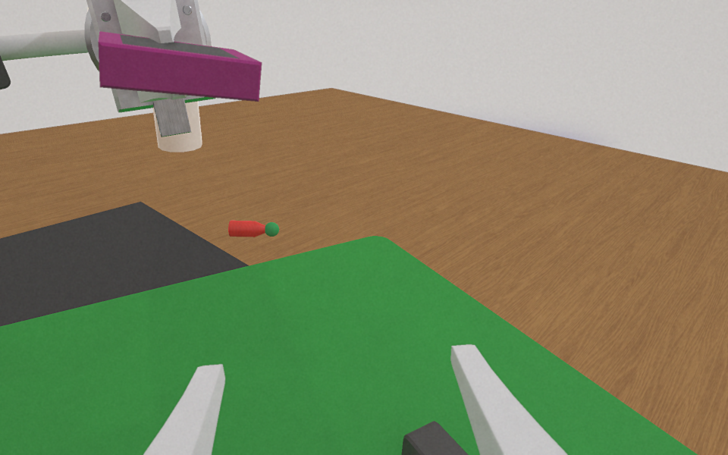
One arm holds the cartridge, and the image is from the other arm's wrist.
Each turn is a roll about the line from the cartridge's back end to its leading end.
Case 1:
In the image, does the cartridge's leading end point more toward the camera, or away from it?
Toward
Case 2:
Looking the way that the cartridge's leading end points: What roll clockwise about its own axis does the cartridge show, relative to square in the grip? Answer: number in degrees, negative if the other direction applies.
-13
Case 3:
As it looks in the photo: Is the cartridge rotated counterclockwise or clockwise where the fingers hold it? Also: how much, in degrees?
Clockwise, 13 deg
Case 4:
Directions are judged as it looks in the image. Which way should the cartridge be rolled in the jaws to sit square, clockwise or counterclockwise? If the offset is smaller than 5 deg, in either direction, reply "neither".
Counterclockwise
